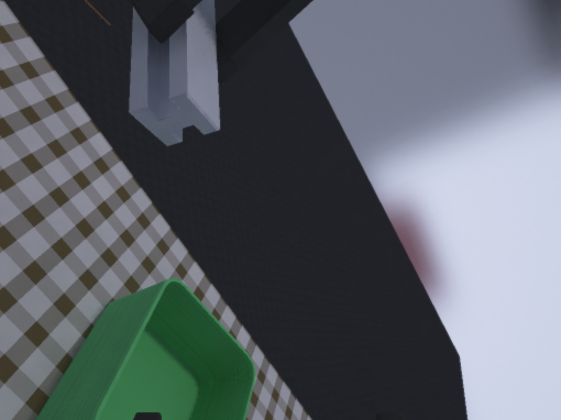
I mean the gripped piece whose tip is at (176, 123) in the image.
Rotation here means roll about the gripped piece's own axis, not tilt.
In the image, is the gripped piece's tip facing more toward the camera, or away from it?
Toward
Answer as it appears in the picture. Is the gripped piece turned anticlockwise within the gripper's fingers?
No
